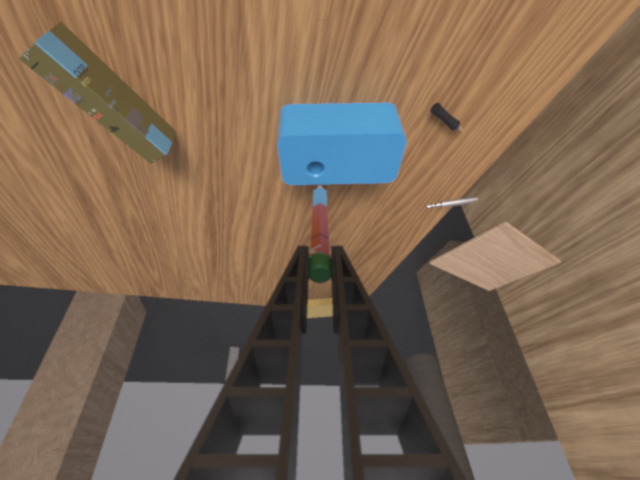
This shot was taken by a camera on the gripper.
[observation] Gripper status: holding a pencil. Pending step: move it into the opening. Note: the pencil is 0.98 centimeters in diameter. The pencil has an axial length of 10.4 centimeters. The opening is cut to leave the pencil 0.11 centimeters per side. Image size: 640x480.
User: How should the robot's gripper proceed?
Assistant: Swing the pencil's tail end 24 degrees further from the camera, pivoting on its leading end. Move the pencil 3 mm to the left and 6 mm nearer to the camera. Then push it straight in.
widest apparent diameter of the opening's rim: 17 px
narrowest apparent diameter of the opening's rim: 13 px
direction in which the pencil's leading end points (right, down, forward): [0.00, -0.51, 0.86]
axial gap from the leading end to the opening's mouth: 10 mm
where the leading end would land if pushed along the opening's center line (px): (319, 175)
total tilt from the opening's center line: 24 degrees
